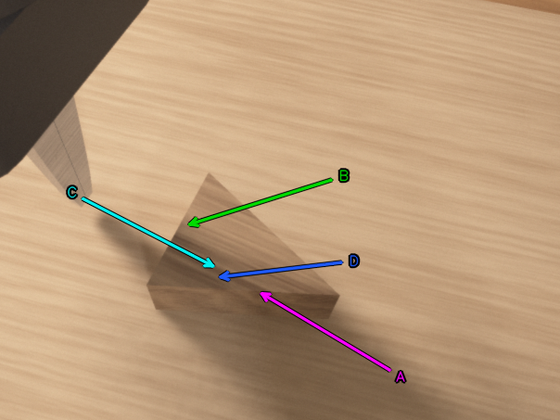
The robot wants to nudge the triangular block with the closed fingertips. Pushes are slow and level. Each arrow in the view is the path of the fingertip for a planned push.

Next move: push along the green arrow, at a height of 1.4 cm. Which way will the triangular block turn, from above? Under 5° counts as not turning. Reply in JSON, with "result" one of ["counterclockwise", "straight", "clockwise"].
{"result": "counterclockwise"}

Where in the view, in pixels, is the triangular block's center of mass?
(230, 263)
